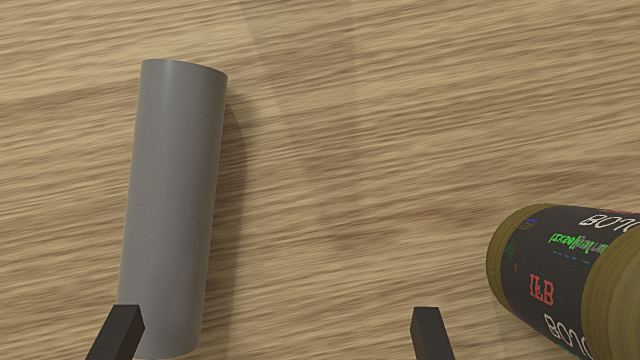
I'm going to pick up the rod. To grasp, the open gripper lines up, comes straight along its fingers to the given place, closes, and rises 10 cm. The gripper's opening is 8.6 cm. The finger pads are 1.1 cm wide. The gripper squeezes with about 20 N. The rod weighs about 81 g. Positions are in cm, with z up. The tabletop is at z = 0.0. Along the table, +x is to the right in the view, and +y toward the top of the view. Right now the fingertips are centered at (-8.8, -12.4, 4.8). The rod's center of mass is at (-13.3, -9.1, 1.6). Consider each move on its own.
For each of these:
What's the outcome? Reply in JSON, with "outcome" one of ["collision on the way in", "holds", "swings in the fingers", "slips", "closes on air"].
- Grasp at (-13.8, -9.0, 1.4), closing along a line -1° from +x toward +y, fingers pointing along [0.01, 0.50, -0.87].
{"outcome": "holds"}
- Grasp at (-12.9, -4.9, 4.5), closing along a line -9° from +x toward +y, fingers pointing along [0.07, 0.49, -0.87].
{"outcome": "closes on air"}
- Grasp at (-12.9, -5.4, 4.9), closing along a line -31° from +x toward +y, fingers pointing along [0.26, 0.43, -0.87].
{"outcome": "closes on air"}
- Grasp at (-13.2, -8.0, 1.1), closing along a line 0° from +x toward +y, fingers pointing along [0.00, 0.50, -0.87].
{"outcome": "holds"}
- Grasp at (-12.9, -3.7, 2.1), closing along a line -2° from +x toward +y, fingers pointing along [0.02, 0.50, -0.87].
{"outcome": "holds"}
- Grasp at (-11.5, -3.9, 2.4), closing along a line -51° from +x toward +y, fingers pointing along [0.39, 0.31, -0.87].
{"outcome": "slips"}
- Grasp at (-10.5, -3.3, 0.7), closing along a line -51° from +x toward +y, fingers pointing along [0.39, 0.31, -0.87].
{"outcome": "slips"}
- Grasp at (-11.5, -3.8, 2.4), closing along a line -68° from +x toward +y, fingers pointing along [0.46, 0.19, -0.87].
{"outcome": "slips"}
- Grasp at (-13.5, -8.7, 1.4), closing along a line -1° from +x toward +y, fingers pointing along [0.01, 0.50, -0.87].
{"outcome": "holds"}
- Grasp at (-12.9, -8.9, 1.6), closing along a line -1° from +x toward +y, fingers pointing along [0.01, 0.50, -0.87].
{"outcome": "holds"}
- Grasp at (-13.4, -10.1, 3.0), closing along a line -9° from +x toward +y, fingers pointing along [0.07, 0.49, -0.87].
{"outcome": "slips"}
